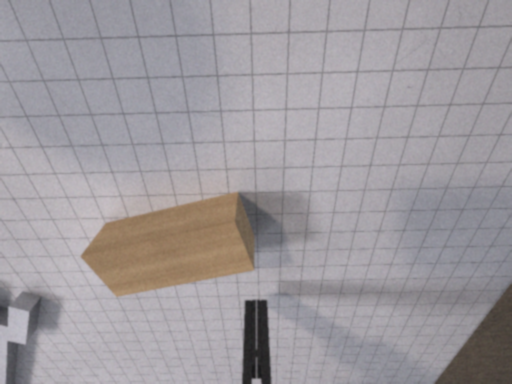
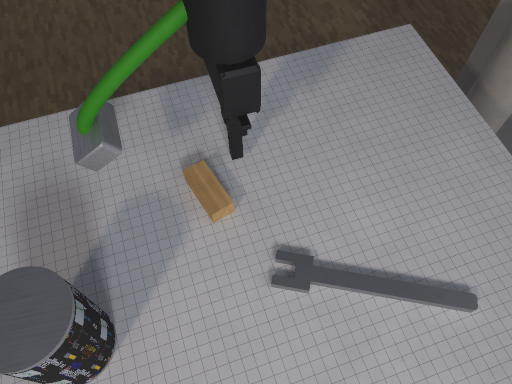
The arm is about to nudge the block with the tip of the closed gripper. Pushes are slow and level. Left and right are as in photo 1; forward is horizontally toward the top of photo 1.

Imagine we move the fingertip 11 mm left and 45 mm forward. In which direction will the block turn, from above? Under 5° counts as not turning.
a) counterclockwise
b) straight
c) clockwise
a

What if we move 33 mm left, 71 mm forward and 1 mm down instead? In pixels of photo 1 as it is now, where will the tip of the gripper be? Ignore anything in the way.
[166, 187]

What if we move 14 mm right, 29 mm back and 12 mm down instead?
[278, 317]

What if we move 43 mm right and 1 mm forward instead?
[340, 305]

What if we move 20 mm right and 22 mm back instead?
[291, 330]

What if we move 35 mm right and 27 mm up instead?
[338, 364]
